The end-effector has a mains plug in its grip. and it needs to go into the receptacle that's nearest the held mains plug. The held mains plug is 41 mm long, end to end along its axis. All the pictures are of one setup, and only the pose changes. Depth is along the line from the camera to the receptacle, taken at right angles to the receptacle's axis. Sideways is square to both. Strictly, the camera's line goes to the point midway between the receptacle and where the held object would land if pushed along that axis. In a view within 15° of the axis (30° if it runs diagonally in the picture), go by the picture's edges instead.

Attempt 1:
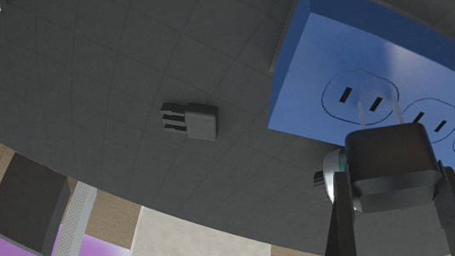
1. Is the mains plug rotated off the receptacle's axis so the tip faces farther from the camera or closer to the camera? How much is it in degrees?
2° farther

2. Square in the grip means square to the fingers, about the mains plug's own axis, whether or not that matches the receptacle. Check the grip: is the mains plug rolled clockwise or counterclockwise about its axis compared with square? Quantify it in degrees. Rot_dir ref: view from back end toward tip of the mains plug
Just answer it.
12° counterclockwise

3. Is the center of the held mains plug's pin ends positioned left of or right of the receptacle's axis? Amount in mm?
5 mm right

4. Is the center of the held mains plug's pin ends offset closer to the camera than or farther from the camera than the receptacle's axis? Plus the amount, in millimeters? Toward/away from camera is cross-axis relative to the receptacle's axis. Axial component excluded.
2 mm farther

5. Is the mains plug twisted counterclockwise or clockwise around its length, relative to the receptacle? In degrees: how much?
33° counterclockwise
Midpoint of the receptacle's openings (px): [361, 99]

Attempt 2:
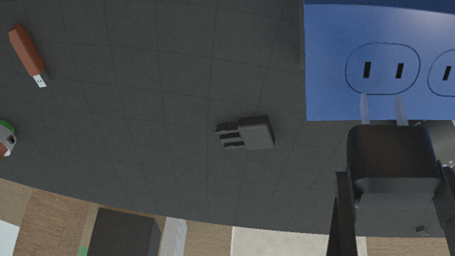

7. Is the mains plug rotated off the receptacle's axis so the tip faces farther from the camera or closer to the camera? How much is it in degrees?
2° closer

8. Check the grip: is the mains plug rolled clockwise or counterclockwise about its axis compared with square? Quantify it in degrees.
0°

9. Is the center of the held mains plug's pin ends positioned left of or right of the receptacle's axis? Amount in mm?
5 mm left

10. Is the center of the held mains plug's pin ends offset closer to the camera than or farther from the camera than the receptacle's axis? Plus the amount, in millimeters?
5 mm farther

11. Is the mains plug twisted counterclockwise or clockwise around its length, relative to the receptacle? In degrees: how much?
1° counterclockwise
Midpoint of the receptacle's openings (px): [383, 70]

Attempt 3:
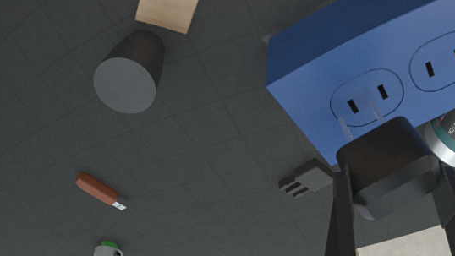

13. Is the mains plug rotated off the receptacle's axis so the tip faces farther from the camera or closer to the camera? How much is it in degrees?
2° farther

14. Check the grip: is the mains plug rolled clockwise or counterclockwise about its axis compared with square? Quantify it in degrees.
28° counterclockwise

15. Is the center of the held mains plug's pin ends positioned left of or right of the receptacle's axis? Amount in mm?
6 mm left

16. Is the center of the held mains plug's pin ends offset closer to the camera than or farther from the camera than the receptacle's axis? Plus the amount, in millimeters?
1 mm farther

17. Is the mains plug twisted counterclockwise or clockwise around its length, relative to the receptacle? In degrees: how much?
1° clockwise
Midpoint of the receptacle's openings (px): [367, 99]

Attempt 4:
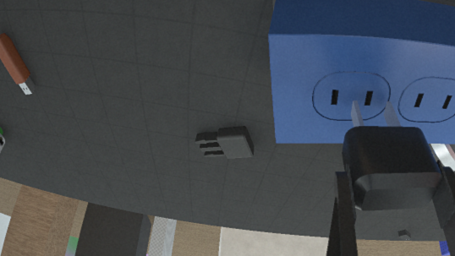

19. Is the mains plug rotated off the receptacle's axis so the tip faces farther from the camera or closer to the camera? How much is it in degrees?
4° farther

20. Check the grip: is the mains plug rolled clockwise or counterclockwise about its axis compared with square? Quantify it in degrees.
4° clockwise

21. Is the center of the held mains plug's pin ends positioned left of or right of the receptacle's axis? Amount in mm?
6 mm right

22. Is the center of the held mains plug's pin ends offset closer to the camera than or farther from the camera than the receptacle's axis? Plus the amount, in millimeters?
4 mm farther

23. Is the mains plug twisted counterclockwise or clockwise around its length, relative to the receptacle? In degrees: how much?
1° clockwise
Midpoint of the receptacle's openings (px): [351, 97]
